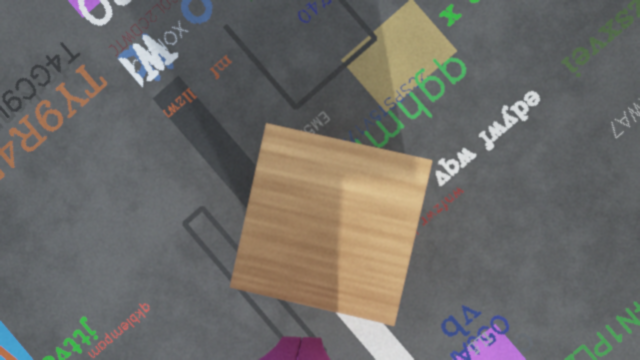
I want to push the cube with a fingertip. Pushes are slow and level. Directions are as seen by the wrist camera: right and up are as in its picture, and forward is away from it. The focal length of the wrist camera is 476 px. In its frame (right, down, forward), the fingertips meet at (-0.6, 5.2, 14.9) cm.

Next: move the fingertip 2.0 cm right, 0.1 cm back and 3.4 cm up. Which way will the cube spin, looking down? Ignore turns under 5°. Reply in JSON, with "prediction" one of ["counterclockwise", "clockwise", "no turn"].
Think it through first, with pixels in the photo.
The push goes from (301, 345) to (367, 237).
In the photo, it goes mostly up.
The center of mass is at (331, 216).
The push's line passes right of the center of mass.
Pushing up, right of the center of mass, turns it counterclockwise.
Answer: {"prediction": "counterclockwise"}

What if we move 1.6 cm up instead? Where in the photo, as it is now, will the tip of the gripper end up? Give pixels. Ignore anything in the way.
(301, 293)
